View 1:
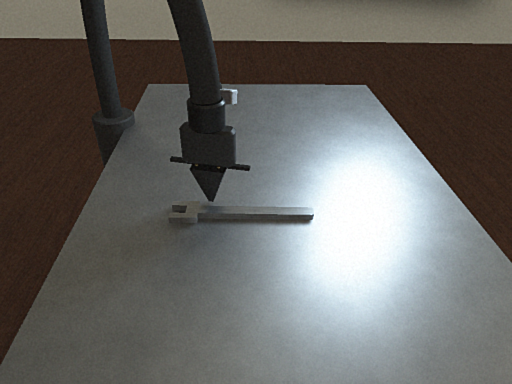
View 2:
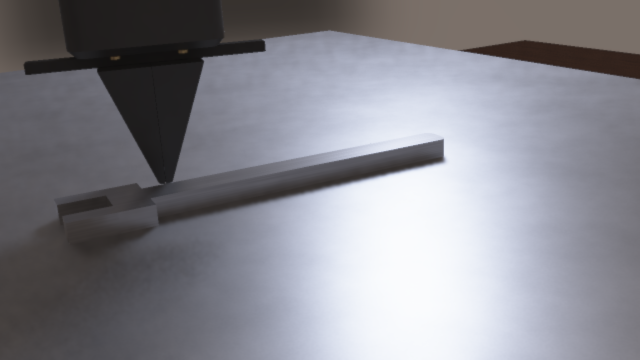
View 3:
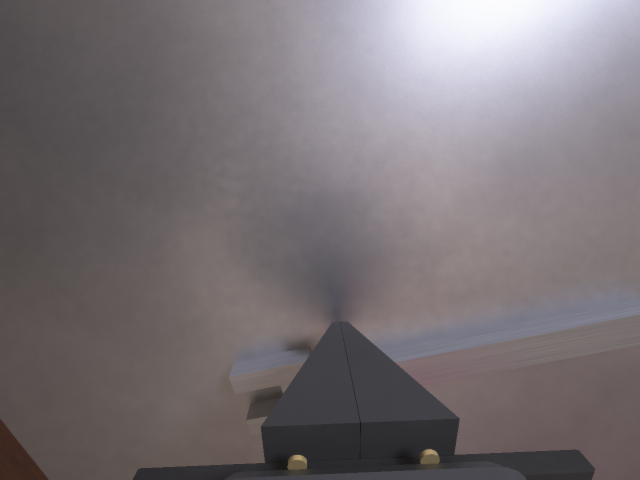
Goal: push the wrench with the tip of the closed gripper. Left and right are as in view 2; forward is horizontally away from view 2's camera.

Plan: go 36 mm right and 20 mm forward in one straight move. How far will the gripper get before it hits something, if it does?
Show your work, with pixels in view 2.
Path of the gripper's tip: (165, 181) to (233, 167)
Height above the table: 5 mm to 5 mm
Nothing is in the way.
Answer: All the way
